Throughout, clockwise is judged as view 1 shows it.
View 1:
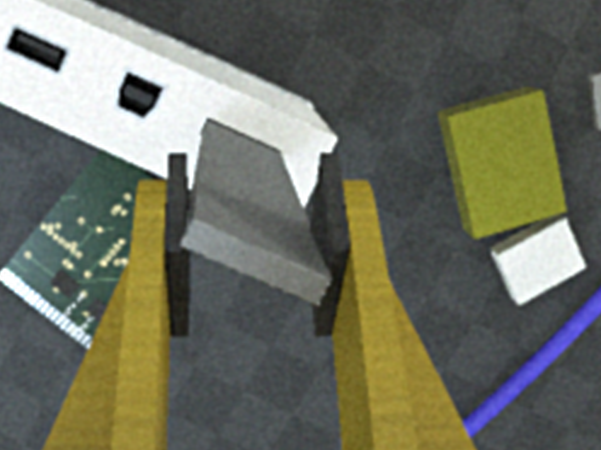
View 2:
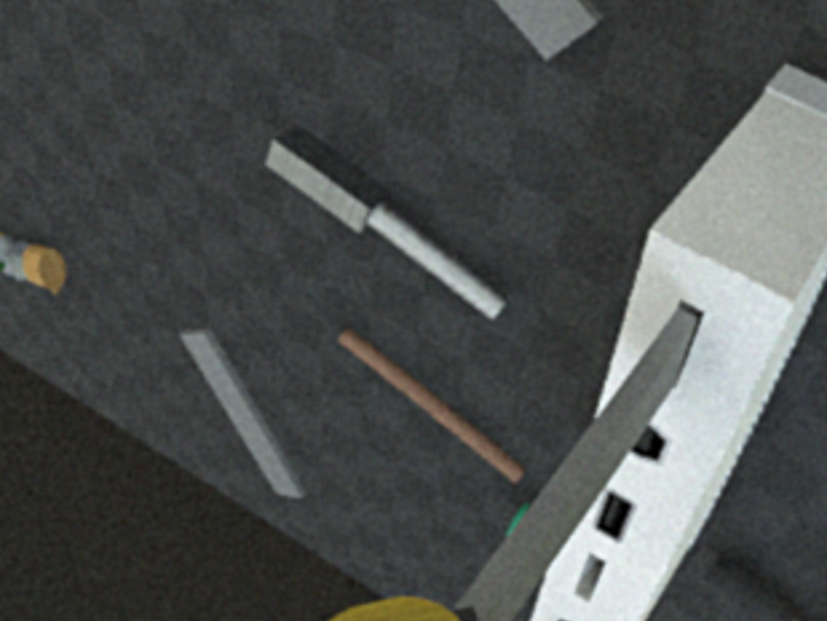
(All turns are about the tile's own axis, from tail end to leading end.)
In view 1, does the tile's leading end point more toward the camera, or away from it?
Away

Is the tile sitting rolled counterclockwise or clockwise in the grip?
Clockwise
